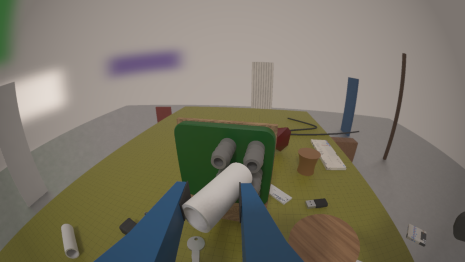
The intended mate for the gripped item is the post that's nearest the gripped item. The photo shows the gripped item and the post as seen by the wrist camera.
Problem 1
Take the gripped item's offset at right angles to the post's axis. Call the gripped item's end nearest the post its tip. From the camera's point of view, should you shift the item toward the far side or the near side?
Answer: The near side

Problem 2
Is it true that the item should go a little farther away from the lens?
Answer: No

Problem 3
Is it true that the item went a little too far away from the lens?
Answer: Yes

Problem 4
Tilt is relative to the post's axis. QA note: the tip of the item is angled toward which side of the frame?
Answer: Right

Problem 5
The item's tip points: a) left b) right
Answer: b

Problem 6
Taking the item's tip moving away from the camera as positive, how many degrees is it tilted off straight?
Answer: -4°

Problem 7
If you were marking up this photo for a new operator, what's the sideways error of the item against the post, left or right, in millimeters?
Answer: Left, 6.1 mm

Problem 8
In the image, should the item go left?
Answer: No

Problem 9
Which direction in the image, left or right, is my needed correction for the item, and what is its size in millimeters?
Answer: Right, 6.1 mm
